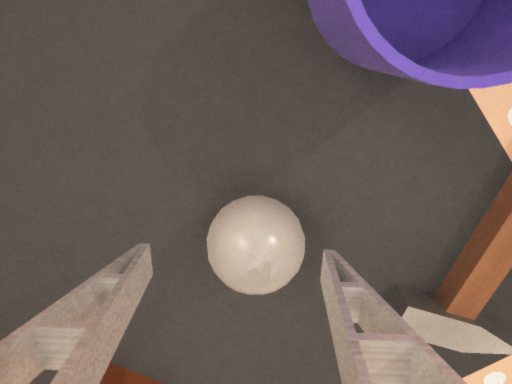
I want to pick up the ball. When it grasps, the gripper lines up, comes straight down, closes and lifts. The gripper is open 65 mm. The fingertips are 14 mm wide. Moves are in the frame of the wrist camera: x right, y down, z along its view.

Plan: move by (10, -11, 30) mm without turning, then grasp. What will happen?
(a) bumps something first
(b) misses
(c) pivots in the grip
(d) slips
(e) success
d

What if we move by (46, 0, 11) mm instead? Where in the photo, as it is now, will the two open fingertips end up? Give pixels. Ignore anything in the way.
(270, 254) and (429, 259)

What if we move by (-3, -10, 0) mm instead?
(142, 232) and (313, 237)
